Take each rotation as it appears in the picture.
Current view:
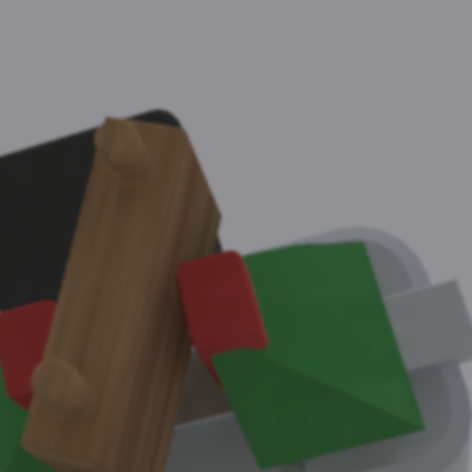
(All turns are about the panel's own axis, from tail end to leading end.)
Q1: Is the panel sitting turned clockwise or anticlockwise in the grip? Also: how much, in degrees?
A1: clockwise, 27.2°
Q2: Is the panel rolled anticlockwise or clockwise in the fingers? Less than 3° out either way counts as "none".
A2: clockwise
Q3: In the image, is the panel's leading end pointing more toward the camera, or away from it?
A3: toward
